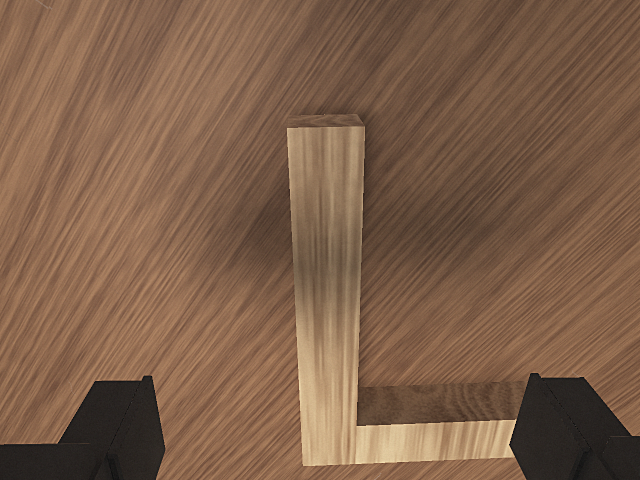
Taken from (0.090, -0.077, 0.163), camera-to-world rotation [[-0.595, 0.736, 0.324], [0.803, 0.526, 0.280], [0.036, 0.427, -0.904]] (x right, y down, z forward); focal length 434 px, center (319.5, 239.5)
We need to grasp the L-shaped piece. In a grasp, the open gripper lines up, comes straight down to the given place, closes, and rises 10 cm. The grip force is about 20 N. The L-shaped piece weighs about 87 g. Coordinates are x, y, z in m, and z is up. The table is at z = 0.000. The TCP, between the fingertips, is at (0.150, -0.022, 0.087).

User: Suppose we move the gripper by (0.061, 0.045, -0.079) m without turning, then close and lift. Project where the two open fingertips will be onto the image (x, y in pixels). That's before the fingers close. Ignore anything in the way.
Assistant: (234, 399) and (413, 397)

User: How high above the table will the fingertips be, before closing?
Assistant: 0.008 m

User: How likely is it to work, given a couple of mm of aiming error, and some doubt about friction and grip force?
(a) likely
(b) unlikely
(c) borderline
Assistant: b
